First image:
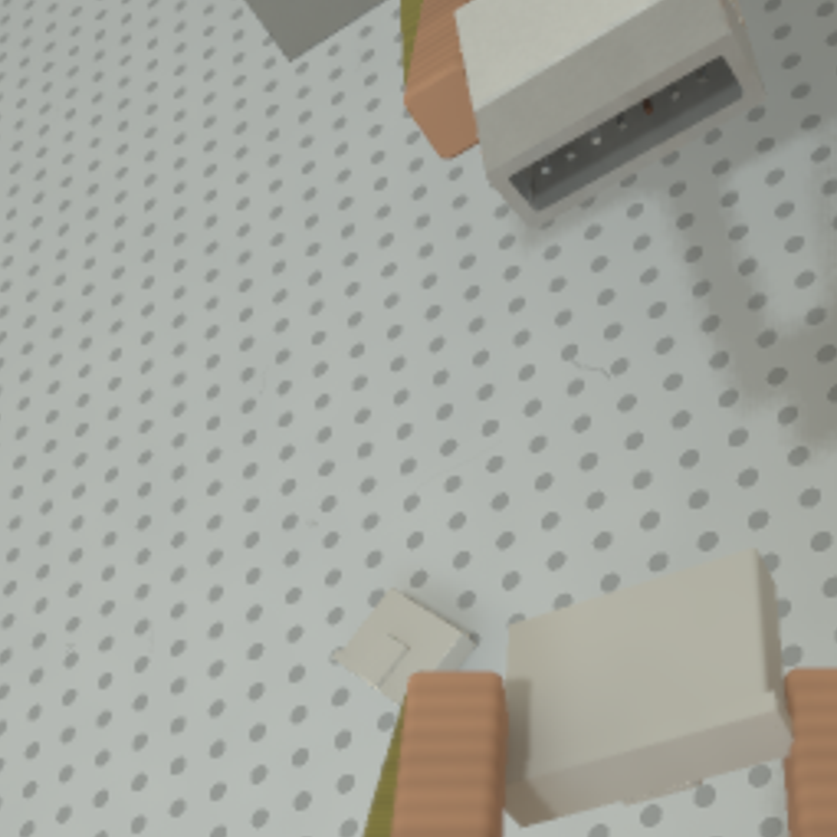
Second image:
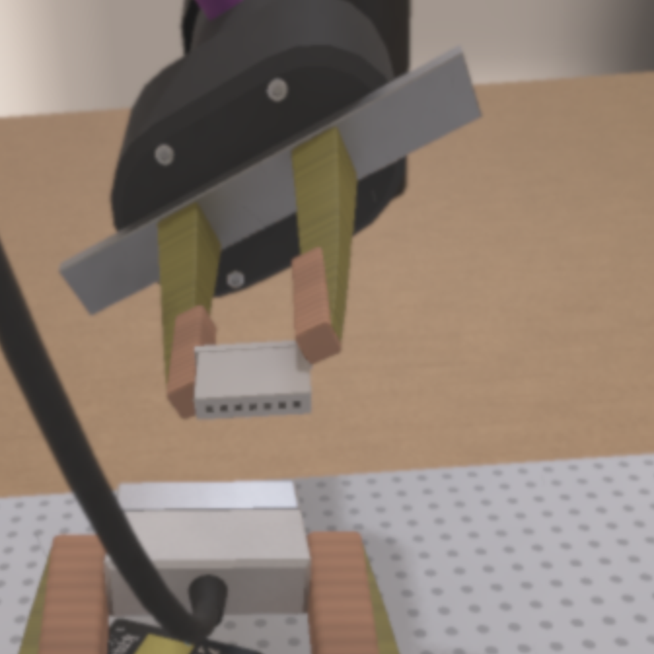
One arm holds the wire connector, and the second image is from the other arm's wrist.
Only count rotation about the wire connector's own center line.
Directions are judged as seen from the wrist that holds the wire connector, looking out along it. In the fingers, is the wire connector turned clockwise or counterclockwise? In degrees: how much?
counterclockwise, 24 degrees
